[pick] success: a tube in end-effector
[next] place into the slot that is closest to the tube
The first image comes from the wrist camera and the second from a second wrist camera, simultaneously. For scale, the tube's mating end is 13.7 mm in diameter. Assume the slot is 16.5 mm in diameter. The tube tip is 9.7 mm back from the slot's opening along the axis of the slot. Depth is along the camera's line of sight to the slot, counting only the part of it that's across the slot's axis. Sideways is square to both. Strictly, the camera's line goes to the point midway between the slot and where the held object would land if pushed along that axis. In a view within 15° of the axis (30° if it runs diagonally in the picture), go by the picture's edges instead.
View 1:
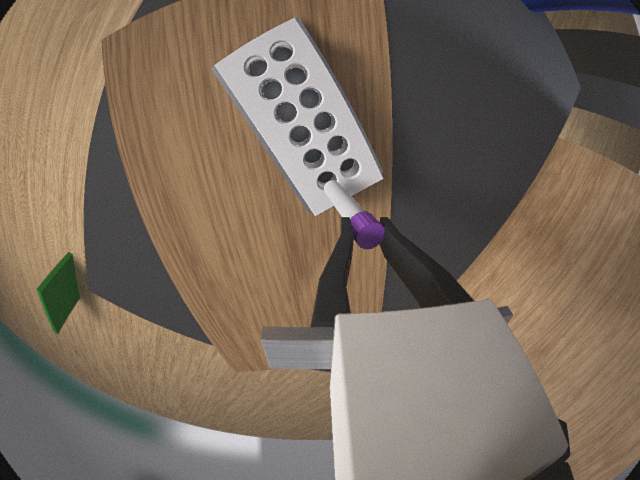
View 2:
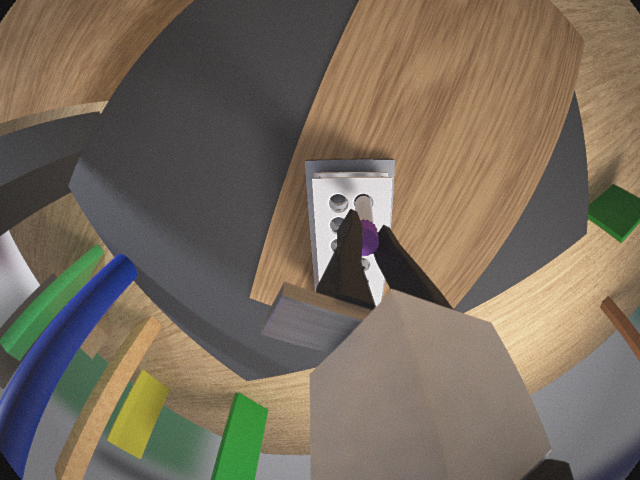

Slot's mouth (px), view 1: (327, 181)
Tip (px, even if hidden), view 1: (331, 187)
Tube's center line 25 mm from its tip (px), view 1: (341, 199)
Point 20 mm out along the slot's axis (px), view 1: (331, 189)
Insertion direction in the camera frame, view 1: [-0.13, -0.52, 0.84]
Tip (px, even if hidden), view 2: (363, 203)
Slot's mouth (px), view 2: (363, 202)
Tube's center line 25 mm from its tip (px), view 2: (363, 213)
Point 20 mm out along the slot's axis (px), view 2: (365, 211)
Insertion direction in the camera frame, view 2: [0.06, -0.47, 0.88]
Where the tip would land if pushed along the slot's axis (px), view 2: (362, 199)
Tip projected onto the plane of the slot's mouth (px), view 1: (329, 183)
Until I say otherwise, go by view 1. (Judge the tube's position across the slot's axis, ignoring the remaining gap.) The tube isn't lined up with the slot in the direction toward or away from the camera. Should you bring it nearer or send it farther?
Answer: Nearer
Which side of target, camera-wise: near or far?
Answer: Far.
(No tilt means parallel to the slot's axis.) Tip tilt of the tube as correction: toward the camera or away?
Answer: As correction, the tip should be tilted 3° away from the camera.
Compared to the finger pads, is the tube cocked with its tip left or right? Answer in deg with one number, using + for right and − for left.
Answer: -13
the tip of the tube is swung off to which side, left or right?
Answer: left
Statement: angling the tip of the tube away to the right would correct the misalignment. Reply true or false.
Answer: true
